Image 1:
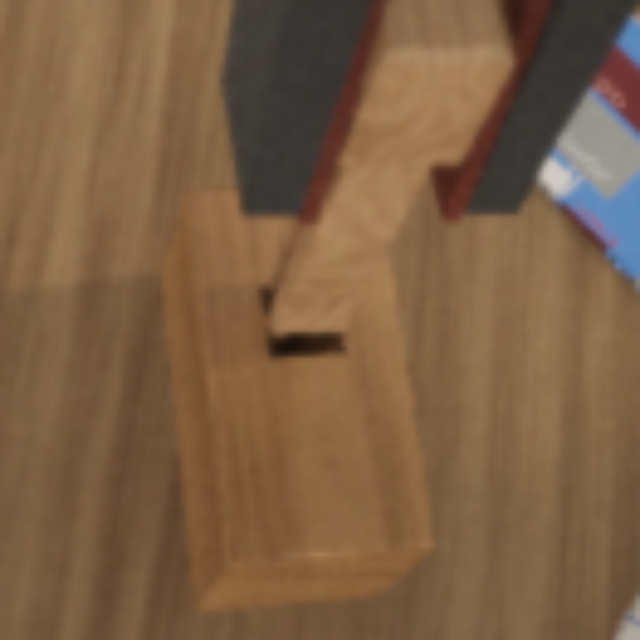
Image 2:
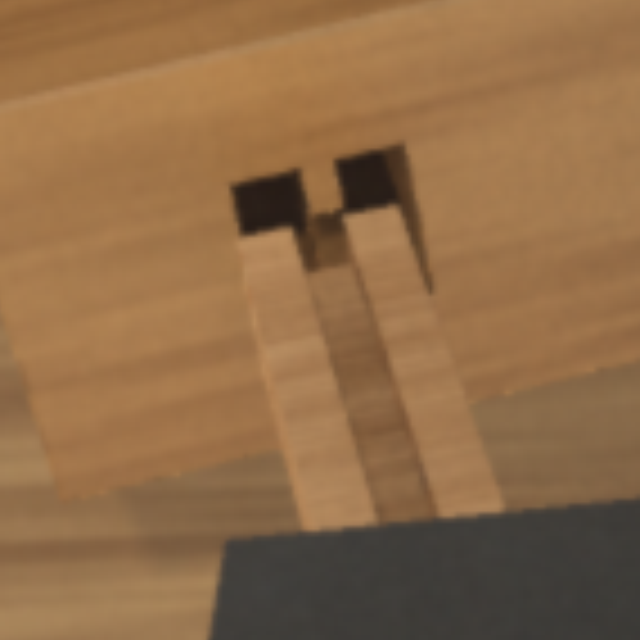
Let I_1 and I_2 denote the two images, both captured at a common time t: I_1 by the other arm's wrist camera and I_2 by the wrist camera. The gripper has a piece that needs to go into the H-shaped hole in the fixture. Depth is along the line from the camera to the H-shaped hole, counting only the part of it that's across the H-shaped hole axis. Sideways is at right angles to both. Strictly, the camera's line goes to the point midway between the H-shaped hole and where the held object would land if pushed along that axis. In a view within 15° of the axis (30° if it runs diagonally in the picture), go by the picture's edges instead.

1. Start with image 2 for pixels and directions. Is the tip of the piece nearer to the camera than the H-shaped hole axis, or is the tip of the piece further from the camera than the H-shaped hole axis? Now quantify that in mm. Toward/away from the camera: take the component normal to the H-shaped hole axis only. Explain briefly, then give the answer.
Image 2: tip at (329, 291), H-shaped hole at (334, 242)
Image 1: tip at (304, 299), H-shaped hole at (303, 318)
Let g be the gap along the axis, d the offset away from image 2's camera, and s the offset to the right in image 2
s ≈ -1.1 mm
In image 2 it looks 2.4 mm out along the axis: 0.51 g + 0.86 d + 0.01 s = 2.4
In image 1 it looks 2.2 mm out along the axis: 0.44 g - 0.55 d - 0.71 s = 2.2
Solving: g = 3.9 mm, d = 0.5 mm
Answer: further, 0.5 mm

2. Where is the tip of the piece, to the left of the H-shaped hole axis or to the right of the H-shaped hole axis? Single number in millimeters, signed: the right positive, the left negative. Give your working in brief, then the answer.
Tip at (329, 291), H-shaped hole at (334, 242)
Gap along the axis ≈ 3.9 mm
Pushed straight in, it lands at (318, 256)
Its miss has a component of 18.7 px to the left
Scale that way ≈ 17.69 px/mm
Offset = 18.7 / 17.69 = 1.1 mm
Answer: -1.1

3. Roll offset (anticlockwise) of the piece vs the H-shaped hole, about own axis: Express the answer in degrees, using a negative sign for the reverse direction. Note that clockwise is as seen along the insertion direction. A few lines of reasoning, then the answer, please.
Across its tip, its midline runs from (249, 308) to (407, 274)
Matched to the H-shaped hole, that would run from (250, 310) to (407, 272)
So it's rolled about 2° clockwise
Answer: -2
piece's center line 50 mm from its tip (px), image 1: (396, 96)
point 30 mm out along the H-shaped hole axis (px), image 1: (359, 212)
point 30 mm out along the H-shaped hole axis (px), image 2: (429, 553)
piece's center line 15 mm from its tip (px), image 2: (376, 447)
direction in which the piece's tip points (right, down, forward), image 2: [-0.20, -0.64, 0.74]
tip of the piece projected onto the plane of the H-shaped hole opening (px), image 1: (297, 311)

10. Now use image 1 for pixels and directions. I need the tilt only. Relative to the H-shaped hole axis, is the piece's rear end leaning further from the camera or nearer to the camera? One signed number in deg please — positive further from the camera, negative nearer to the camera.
-1

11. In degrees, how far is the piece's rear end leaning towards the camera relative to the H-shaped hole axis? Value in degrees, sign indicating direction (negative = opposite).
1
